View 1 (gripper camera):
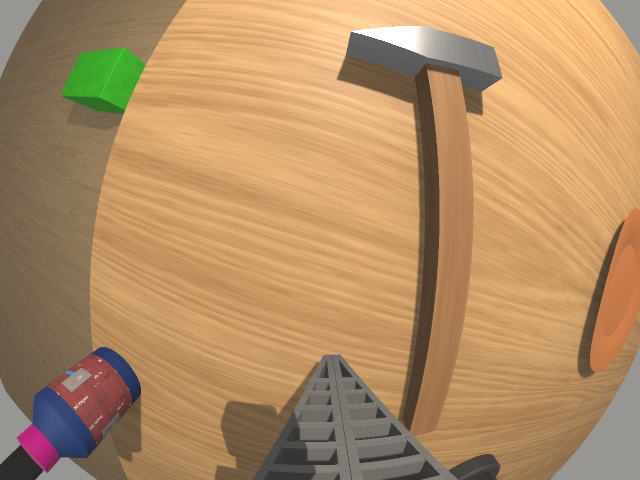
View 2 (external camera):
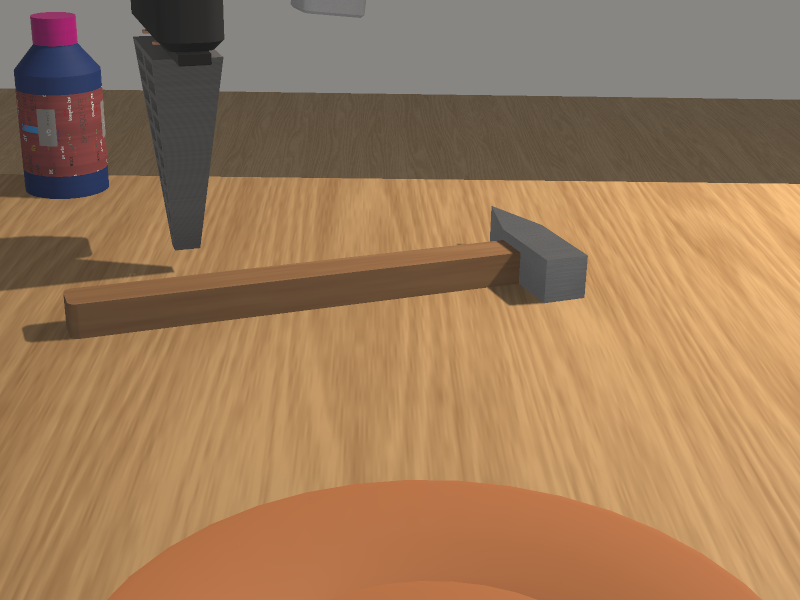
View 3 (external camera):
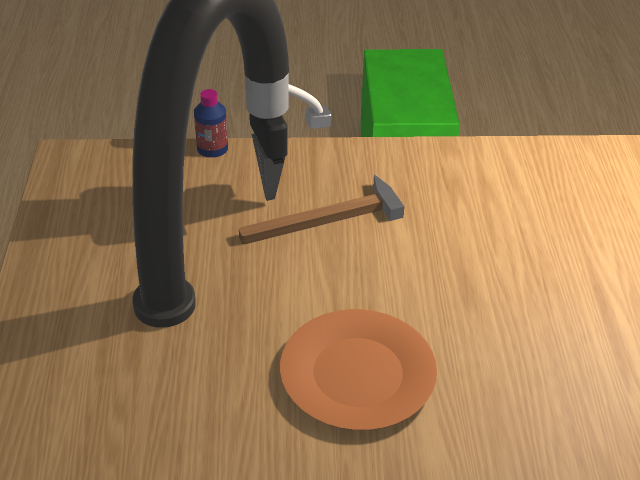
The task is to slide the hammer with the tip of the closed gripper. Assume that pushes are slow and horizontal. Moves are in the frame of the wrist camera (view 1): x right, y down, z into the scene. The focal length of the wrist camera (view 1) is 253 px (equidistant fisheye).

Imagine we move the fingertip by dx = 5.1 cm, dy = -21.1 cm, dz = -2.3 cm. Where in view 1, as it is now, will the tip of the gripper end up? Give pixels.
(412, 12)

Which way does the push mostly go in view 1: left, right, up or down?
up

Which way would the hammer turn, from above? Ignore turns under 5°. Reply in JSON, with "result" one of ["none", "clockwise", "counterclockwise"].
{"result": "clockwise"}

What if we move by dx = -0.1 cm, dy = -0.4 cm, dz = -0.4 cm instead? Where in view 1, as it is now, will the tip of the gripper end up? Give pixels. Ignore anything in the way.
(329, 361)

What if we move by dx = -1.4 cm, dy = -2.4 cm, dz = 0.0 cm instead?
(306, 325)

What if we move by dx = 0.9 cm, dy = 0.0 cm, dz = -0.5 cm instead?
(349, 368)

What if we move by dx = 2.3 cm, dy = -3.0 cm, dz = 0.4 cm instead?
(373, 312)
